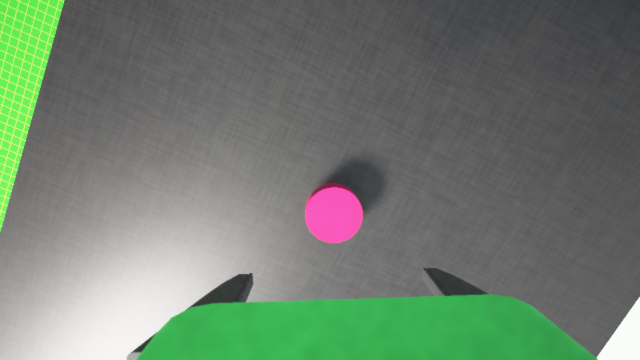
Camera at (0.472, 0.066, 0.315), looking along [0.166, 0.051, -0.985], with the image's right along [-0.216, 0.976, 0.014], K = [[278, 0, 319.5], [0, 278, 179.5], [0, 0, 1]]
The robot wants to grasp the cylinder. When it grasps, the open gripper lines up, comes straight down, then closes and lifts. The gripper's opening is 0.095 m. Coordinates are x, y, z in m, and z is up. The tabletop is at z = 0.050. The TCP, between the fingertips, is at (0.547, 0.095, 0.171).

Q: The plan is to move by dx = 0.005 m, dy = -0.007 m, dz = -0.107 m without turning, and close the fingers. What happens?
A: It's held firmly, and lifts cleanly.

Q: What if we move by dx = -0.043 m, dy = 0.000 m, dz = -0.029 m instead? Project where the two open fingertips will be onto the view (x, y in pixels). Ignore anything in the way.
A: (275, 194) and (423, 190)

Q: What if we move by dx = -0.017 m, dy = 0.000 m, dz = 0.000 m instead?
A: (258, 250) and (430, 245)

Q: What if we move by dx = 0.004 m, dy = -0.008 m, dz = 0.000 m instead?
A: (238, 282) and (407, 277)

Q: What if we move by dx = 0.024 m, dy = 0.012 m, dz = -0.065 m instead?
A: (280, 266) and (397, 262)

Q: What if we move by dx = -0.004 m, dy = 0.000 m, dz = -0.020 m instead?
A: (261, 255) and (411, 251)

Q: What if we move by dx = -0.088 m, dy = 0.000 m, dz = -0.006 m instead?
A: (284, 122) and (462, 118)
